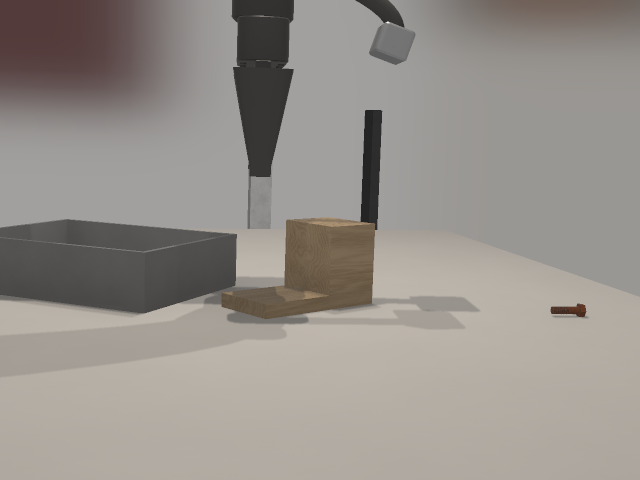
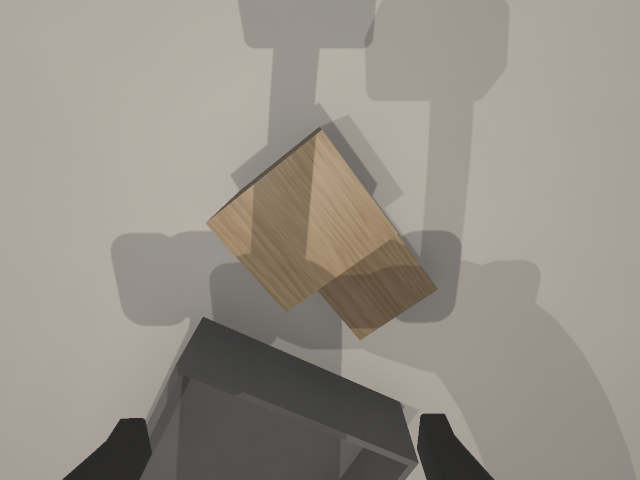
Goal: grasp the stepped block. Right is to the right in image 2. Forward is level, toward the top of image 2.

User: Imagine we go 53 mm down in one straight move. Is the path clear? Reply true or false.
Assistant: true
